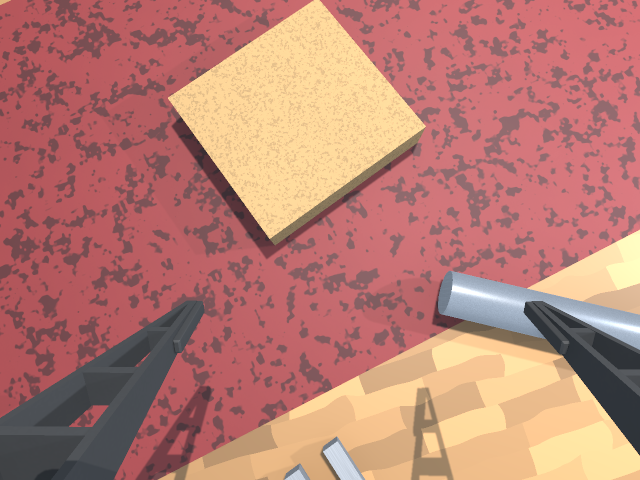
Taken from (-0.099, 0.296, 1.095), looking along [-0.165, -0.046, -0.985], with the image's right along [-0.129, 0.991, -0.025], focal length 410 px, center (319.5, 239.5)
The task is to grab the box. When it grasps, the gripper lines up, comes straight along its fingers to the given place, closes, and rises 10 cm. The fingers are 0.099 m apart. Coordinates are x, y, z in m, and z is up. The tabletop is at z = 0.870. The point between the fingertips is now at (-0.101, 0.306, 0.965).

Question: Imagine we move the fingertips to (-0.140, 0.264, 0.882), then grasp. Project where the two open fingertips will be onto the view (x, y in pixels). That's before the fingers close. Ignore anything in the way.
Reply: (187, 224) and (373, 223)

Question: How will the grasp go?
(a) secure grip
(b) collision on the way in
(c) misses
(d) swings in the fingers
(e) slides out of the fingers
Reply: e

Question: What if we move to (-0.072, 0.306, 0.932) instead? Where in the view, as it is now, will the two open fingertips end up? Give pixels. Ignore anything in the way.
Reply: (217, 382) and (478, 384)

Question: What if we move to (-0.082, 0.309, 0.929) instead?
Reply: (232, 357) and (486, 358)

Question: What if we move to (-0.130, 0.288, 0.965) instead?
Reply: (167, 212) and (473, 211)

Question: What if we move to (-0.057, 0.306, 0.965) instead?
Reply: (178, 457) and (516, 460)

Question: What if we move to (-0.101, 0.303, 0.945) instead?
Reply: (214, 305) and (490, 306)

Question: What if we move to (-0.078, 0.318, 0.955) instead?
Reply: (237, 381) and (544, 383)
